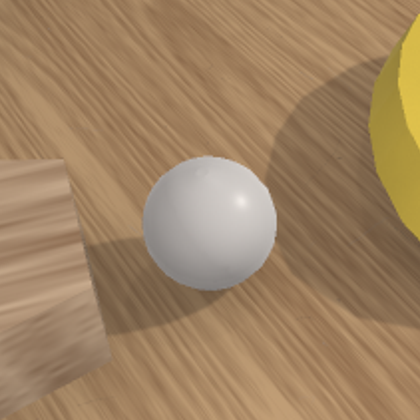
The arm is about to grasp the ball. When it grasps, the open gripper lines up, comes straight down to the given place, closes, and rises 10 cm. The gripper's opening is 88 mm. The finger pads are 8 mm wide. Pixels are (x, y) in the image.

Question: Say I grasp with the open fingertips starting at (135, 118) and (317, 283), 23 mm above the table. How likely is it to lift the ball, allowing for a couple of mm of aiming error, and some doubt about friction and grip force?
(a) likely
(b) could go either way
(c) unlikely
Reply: b
